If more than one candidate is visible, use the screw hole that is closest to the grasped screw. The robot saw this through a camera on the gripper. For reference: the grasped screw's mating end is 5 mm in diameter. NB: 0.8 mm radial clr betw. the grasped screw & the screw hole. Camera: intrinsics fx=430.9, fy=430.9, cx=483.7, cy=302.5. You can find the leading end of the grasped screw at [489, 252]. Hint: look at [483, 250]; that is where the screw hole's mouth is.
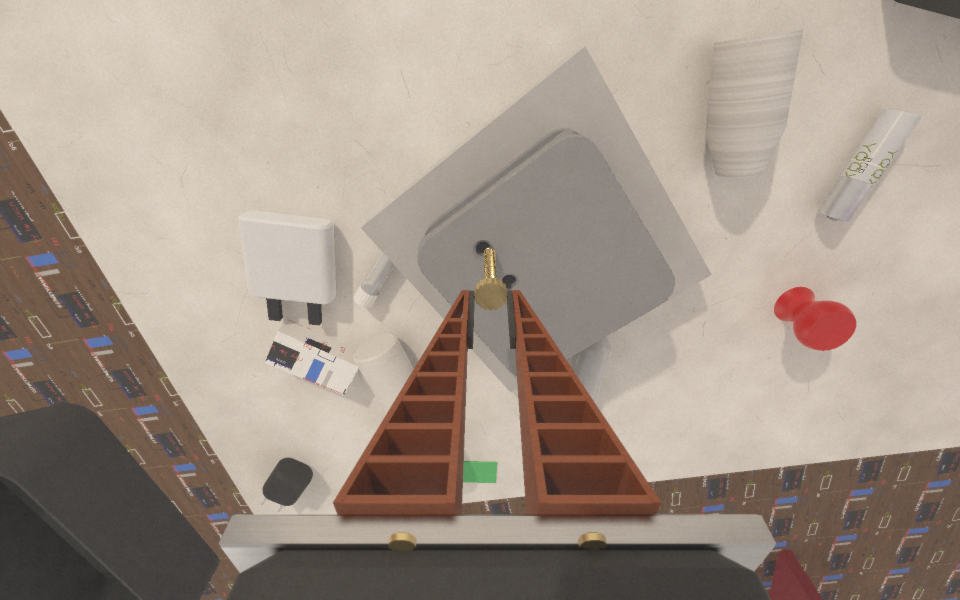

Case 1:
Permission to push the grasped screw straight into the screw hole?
No. Tilt the grasped screw's back end 8° nearer to the camera, pivoting on its leading end. Shift the grasped screw 2.6 mm to the left and 1.0 mm nearer to the camera. Then guide it straight in.
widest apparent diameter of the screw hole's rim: 16 px
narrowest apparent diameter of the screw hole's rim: 15 px
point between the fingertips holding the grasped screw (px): [490, 296]
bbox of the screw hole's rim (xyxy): [475, 242, 491, 257]
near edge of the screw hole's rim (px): [483, 242]
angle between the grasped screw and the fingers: 1°
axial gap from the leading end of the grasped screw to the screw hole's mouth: 0.5 mm
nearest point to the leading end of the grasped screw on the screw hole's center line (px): [483, 250]
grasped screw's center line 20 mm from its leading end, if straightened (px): [490, 271]
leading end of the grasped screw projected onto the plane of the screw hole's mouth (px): [489, 252]
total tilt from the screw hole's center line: 8°
